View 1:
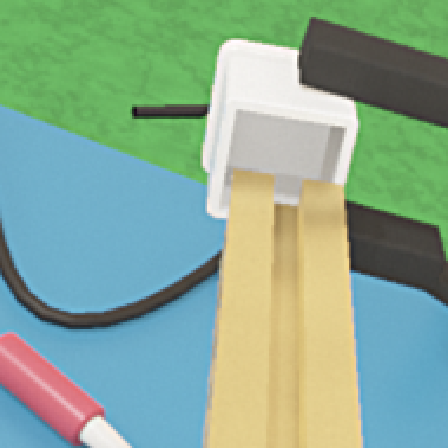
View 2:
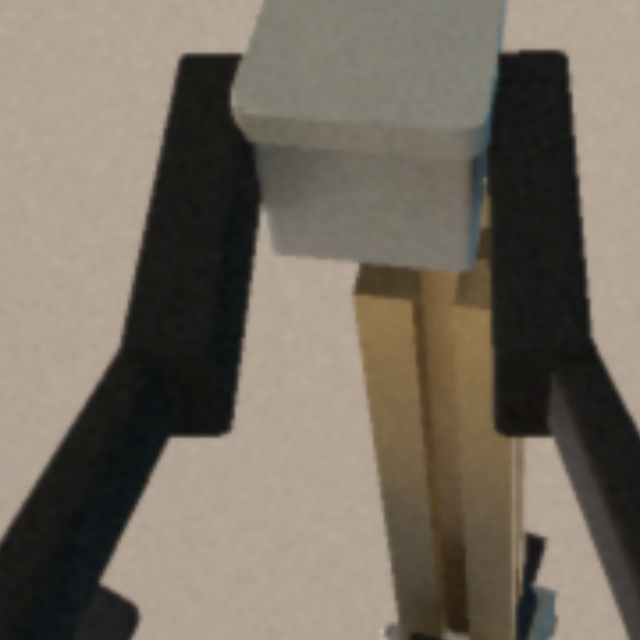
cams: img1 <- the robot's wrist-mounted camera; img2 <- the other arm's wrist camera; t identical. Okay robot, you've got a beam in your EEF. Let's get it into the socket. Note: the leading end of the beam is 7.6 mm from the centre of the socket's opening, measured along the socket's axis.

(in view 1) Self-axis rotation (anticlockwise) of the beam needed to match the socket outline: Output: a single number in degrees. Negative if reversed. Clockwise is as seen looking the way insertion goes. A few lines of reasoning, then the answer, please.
Across its tip, its midline runs from (226, 217) to (333, 231)
Matched to the socket, that would run from (227, 215) to (333, 233)
So it's rolled about 2° anticlockwise
Answer: -2
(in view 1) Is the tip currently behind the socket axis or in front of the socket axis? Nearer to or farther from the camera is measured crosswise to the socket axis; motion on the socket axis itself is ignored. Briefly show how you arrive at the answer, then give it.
View 1: tip at (280, 224), socket at (281, 168)
View 2: tip at (444, 239), socket at (384, 188)
Let g be the gap along the axis, d the offset away from view 1's camera, and s the offset to the right in view 1
s ≈ -0.8 mm
In view 1 it looks 10.1 mm out along the axis: 0.43 g + 0.9 d = 10.1
In view 2 it looks 7.0 mm out along the axis: 0.67 g + 0.31 d + 0.67 s = 7.0
Solving: g = 7.8 mm, d = 7.5 mm
Answer: Behind
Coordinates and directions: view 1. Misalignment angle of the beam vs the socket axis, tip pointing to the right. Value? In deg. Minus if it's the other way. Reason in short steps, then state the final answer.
Tip at (280, 224)
50 mm back along its center line: (277, 386)
If it were straight, that would be at (288, 382)
The difference has a component of 11.9 px to the left
At about 6.61 px/mm, that's 11.9 / 6.61 = 1.8 mm
Its tail end leans asin(1.8 / 50) = 2° that way, so its tip points to the right
Answer: 2
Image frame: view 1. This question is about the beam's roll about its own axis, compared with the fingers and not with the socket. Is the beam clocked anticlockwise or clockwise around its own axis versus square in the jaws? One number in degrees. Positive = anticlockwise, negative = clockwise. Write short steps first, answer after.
Across its tip, its midline runs from (226, 217) to (333, 231)
Square in the fingers, that would run from (226, 224) to (334, 224)
So it's rolled about 9° clockwise
Answer: -9
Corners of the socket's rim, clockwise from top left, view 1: (235, 108), (347, 127), (324, 225), (218, 209)
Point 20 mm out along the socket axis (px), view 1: (284, 219)
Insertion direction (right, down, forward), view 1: [-0.04, -0.56, 0.83]
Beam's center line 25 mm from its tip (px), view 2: (450, 348)
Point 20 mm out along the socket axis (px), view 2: (391, 287)
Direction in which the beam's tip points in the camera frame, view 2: [-0.04, -0.69, -0.72]
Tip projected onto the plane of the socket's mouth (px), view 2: (444, 199)
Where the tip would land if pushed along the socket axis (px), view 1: (279, 205)
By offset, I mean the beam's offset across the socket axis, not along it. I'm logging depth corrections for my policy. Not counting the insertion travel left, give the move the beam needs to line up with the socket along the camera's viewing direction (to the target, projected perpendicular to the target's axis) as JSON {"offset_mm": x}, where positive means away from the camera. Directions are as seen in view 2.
{"offset_mm": 2.2}
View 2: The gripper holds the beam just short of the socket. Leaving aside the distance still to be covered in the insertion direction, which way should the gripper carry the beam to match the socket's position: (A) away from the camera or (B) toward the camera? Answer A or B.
A
